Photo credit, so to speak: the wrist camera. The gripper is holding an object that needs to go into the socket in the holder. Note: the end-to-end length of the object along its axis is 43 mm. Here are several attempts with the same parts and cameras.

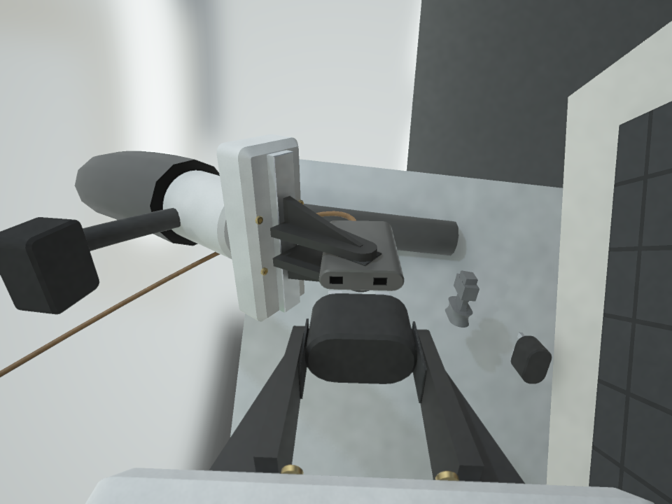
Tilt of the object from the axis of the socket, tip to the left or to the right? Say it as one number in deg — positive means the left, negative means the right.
0
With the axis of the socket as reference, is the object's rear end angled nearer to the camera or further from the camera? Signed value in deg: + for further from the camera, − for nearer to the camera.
0
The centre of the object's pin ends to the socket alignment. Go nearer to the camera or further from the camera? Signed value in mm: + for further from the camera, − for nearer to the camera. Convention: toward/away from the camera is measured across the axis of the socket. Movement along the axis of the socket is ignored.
0
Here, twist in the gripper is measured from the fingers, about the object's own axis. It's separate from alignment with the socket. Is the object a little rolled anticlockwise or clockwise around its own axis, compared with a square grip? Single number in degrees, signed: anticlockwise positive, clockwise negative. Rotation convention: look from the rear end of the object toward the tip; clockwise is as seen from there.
0
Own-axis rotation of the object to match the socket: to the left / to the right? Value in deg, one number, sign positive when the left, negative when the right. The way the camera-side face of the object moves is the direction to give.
0
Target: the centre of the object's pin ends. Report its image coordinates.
x=358, y=294
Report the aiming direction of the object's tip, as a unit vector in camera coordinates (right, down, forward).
[0.04, -0.46, 0.88]
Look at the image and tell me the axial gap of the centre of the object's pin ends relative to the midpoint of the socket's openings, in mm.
12

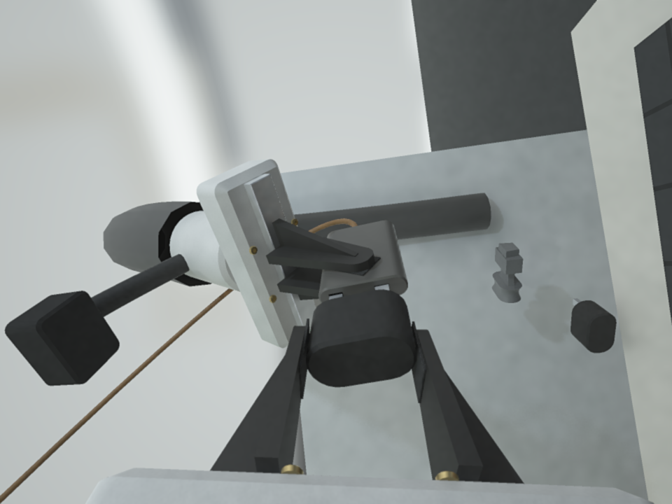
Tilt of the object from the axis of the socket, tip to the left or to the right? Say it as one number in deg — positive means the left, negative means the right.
0
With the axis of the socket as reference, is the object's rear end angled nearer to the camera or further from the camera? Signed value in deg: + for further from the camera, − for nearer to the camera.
1
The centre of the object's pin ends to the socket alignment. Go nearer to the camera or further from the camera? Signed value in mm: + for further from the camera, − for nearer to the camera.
0
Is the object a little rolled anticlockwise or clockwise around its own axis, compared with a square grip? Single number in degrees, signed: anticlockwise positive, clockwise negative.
17
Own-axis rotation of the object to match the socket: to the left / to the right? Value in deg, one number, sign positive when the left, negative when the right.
-2
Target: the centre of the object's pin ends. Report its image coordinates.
x=359, y=293
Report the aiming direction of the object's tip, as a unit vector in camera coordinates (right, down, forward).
[0.05, -0.49, 0.87]
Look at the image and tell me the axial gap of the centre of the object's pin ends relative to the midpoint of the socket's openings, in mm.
0

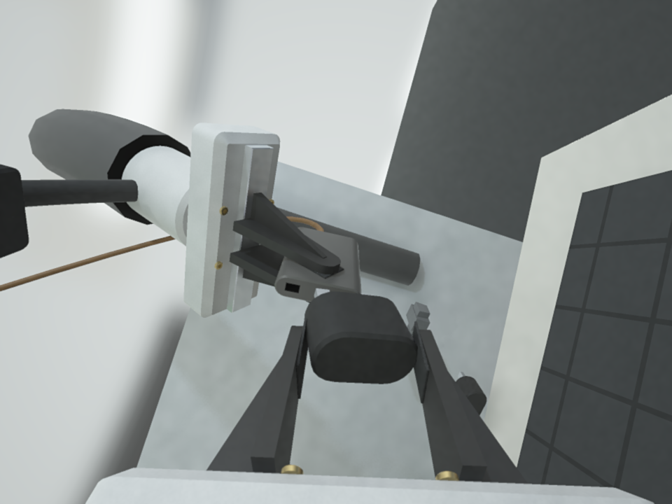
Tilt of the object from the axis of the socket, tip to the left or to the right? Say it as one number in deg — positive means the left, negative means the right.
12
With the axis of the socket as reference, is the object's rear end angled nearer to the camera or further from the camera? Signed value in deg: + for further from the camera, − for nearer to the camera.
2
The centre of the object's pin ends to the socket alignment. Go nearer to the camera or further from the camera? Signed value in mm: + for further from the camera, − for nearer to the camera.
2
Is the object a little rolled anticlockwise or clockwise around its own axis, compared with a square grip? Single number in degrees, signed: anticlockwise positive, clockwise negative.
-14
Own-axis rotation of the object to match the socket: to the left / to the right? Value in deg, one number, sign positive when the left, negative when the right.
1
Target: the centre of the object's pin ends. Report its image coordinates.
x=344, y=294
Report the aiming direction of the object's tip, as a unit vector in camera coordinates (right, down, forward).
[-0.17, -0.46, 0.87]
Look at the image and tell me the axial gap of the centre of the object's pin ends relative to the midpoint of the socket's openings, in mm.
3

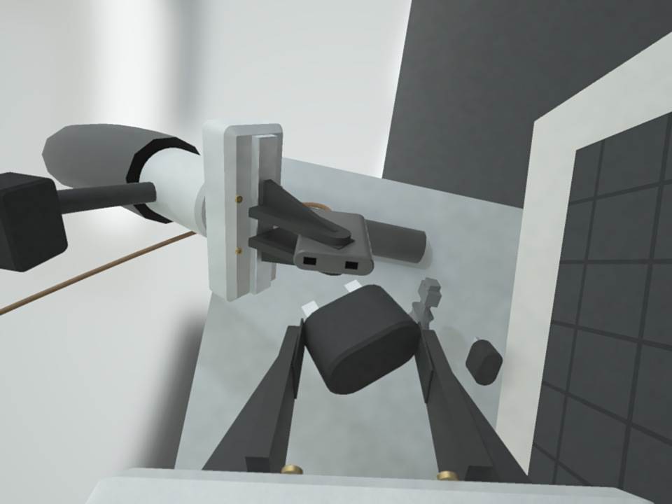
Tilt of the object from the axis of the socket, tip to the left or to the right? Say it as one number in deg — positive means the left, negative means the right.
25
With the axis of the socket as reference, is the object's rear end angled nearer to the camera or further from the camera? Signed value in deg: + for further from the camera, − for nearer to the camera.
3
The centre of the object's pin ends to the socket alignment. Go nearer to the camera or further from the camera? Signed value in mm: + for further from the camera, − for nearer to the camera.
-3
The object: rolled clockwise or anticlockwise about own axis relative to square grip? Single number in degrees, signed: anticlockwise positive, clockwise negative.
15
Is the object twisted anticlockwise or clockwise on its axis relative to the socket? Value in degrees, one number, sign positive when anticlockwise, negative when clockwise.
22
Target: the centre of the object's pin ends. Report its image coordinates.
x=329, y=295
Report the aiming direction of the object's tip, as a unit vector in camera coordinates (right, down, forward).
[-0.42, -0.46, 0.78]
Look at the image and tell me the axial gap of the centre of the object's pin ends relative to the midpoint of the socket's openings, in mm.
26

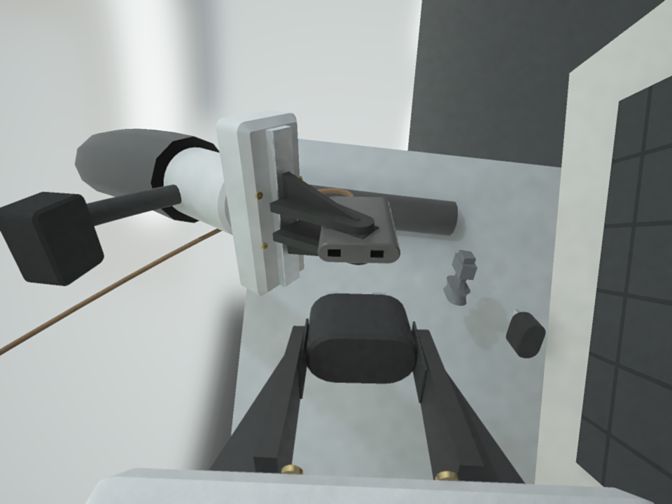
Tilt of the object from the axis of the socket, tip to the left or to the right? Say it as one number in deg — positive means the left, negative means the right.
3
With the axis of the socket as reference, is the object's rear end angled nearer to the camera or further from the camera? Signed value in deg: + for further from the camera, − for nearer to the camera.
-3
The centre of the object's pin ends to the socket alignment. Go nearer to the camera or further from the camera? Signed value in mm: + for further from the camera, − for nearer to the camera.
-9
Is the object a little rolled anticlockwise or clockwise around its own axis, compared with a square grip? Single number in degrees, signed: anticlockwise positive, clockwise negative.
-2
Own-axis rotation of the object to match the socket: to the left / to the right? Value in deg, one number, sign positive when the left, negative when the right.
2
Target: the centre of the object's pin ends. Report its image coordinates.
x=355, y=294
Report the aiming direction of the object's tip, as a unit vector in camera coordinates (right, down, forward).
[-0.01, -0.46, 0.89]
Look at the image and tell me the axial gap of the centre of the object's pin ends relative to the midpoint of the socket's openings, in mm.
23

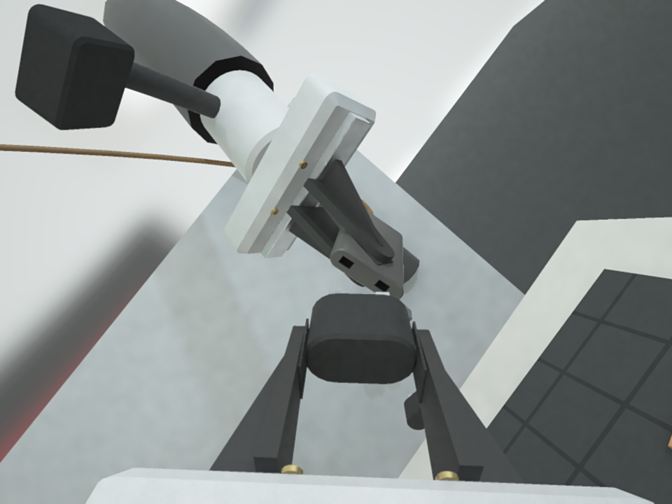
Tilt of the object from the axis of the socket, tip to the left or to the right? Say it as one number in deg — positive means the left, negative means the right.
7
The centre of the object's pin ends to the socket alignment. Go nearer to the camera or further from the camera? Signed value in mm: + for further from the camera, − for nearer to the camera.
-3
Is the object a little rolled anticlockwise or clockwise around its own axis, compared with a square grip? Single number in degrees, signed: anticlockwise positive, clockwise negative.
0
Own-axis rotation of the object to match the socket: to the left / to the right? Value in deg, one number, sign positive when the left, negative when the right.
-33
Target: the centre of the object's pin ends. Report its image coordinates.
x=358, y=294
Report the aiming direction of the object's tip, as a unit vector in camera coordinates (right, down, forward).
[0.04, -0.46, 0.88]
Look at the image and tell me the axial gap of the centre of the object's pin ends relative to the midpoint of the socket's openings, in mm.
14

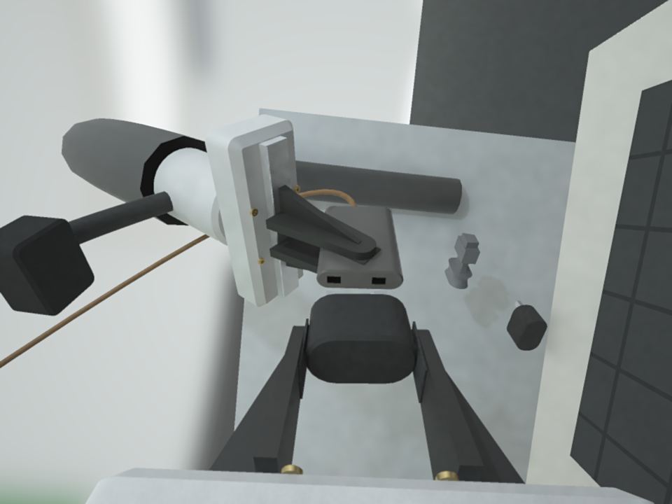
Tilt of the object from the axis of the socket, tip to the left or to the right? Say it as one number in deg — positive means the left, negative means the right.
2
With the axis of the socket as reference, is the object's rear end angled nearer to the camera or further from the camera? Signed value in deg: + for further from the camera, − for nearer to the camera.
-7
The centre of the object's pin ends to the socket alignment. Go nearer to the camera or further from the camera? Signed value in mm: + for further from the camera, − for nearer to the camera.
0
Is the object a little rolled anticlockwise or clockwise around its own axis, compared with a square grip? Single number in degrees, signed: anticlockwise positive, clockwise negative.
0
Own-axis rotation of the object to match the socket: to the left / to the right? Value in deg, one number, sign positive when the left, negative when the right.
0
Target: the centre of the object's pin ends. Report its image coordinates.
x=356, y=293
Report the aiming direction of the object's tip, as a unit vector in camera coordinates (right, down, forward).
[0.01, -0.48, 0.88]
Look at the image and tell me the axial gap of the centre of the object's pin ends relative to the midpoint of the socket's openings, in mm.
9

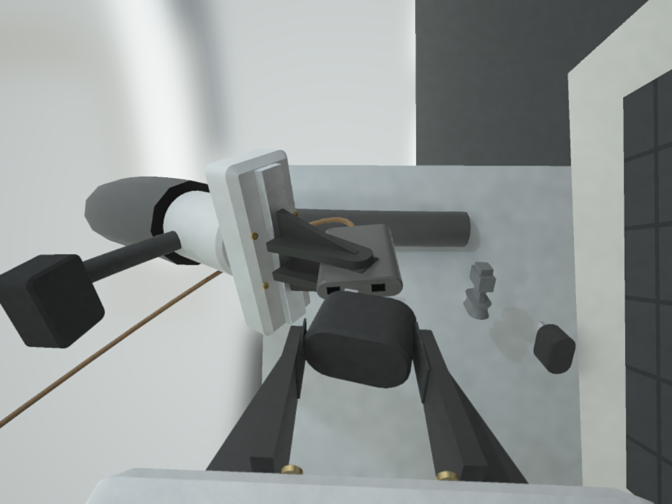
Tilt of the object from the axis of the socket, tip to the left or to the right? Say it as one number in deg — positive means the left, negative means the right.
-13
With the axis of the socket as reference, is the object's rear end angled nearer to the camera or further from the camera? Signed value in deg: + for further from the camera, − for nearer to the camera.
-2
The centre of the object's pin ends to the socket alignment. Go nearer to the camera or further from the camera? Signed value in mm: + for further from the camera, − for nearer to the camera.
1
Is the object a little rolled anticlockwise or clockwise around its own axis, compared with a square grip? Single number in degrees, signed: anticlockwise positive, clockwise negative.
0
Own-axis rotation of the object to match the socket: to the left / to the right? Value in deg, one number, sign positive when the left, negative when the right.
6
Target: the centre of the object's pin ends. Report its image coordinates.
x=374, y=296
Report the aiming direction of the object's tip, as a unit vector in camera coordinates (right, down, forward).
[0.27, -0.44, 0.86]
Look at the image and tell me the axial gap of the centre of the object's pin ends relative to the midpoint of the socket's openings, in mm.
8
